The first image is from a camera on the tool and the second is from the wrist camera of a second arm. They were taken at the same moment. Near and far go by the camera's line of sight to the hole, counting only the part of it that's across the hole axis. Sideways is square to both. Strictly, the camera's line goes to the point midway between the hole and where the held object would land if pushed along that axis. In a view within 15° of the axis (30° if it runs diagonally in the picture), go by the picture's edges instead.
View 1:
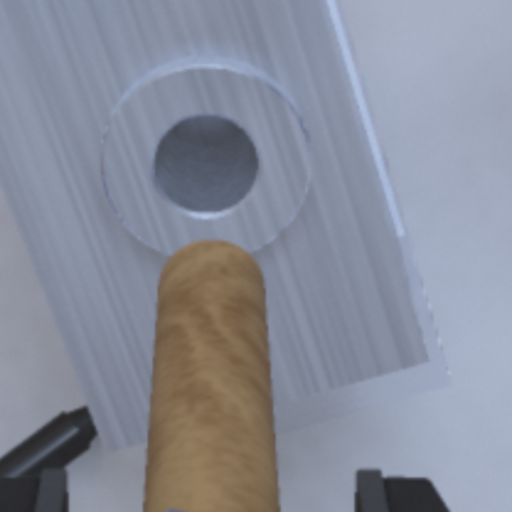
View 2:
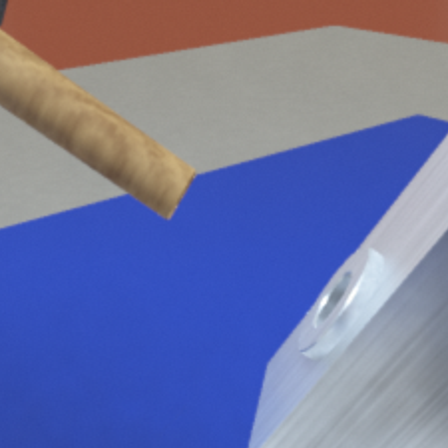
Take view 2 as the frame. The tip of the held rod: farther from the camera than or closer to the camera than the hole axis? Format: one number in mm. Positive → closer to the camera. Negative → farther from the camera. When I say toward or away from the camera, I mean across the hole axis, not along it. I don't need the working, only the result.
0.6
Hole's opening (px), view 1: [206, 166]
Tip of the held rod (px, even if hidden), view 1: [211, 286]
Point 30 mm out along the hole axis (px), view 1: [205, 255]
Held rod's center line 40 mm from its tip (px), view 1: [211, 465]
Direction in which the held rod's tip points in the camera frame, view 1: [0.00, -0.39, 0.92]
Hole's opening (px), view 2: [332, 298]
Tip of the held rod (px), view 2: [183, 196]
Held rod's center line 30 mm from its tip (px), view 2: [53, 105]
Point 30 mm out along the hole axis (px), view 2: [221, 220]
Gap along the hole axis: 39.2 mm
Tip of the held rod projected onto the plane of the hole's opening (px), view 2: [331, 300]
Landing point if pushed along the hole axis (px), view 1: [211, 165]
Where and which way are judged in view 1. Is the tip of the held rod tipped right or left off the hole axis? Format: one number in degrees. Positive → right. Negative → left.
0
